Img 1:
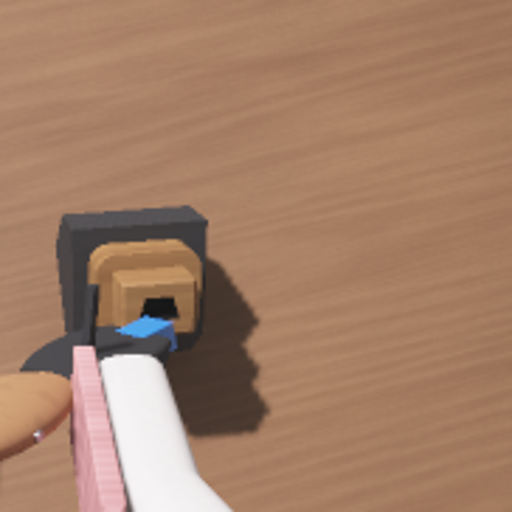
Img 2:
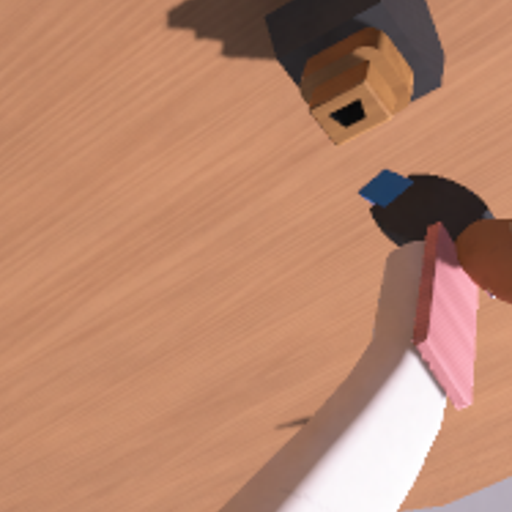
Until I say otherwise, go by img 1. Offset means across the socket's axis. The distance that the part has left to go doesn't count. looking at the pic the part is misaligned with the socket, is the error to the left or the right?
to the left

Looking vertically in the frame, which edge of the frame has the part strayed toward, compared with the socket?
The top edge

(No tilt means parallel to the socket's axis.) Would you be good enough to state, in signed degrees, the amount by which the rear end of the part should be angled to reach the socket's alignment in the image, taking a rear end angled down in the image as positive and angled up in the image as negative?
+2.9°

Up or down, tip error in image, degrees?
Down 2.9°

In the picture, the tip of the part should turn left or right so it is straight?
left

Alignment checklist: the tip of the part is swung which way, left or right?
right

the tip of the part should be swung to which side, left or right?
left
